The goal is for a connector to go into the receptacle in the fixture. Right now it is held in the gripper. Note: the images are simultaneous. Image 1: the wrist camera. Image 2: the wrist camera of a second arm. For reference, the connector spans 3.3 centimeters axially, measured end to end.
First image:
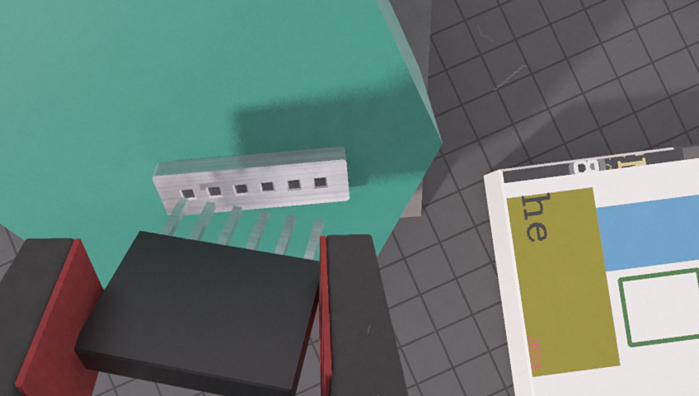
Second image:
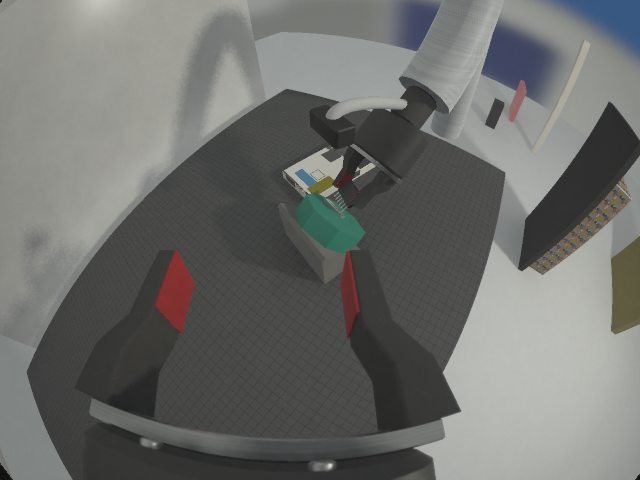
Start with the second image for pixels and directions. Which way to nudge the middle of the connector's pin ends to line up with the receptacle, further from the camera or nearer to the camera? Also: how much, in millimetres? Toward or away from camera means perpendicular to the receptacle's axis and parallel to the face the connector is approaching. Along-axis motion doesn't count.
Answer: further, 0.1 mm
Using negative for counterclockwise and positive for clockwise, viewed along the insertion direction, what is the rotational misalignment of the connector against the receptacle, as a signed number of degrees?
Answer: +7°
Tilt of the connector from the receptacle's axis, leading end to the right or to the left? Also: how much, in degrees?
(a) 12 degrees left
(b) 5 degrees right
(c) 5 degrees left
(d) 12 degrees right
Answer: a
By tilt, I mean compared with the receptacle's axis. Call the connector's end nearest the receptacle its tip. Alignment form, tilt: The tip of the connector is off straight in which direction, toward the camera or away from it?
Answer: The tip is off straight by 6° away from the camera.
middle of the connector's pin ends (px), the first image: (251, 211)
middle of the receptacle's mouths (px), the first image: (254, 188)
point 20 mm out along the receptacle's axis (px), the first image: (246, 272)
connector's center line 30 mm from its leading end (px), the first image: (189, 361)
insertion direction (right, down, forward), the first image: [-0.06, -0.69, 0.72]
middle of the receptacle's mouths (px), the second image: (335, 207)
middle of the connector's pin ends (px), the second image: (338, 203)
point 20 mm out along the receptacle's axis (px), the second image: (344, 195)
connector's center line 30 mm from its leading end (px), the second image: (354, 189)
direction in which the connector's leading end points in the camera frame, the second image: [-0.69, 0.56, 0.46]
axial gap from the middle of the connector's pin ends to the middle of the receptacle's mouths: 6.0 mm
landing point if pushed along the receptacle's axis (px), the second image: (335, 207)
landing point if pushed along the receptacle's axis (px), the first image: (253, 188)
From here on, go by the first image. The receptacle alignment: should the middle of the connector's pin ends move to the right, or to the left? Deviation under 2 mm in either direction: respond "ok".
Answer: ok
